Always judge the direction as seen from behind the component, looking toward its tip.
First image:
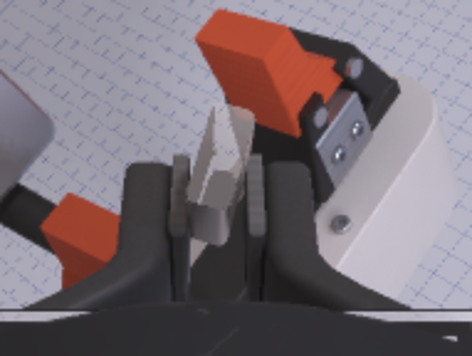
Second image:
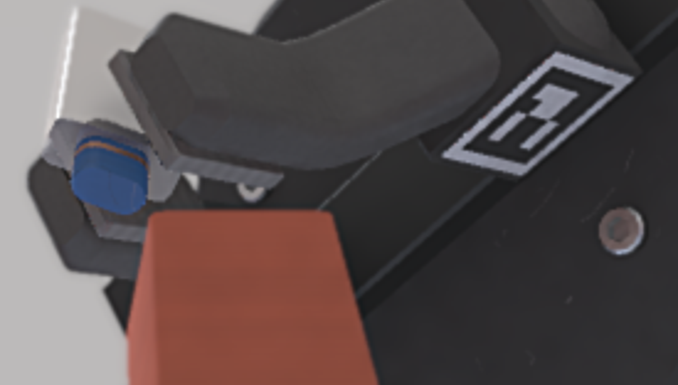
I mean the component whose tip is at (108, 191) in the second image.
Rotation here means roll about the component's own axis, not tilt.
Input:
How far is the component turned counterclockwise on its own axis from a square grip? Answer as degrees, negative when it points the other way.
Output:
-16.0

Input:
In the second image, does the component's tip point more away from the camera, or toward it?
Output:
toward

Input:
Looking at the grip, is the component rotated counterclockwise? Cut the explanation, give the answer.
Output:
no
